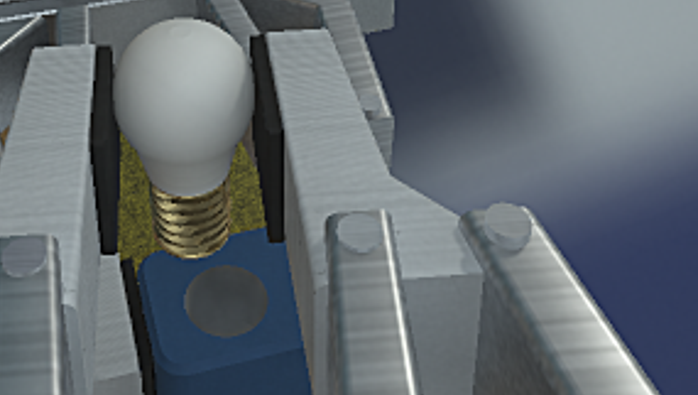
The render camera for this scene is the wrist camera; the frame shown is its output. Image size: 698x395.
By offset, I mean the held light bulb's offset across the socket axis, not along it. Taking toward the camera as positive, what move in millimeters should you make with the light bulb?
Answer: -1 mm
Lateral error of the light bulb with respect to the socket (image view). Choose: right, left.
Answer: Left
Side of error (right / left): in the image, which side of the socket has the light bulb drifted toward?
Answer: Left
